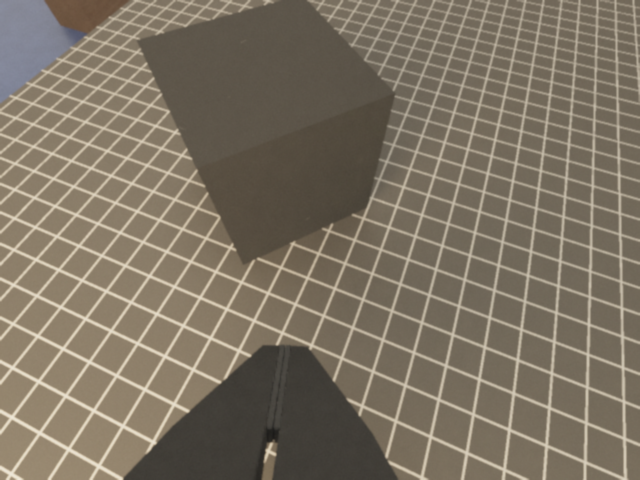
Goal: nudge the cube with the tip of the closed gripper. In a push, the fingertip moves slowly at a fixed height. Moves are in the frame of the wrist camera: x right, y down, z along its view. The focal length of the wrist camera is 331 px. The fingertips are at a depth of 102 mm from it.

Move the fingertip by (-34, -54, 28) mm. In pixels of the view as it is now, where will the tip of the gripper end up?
(206, 189)

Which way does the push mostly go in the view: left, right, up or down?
up

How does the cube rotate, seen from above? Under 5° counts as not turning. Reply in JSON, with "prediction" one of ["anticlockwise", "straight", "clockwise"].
{"prediction": "clockwise"}

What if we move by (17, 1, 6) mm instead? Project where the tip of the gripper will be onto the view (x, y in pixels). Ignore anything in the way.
(340, 348)

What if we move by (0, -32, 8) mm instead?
(288, 247)

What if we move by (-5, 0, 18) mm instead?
(277, 334)

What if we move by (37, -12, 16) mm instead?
(395, 303)
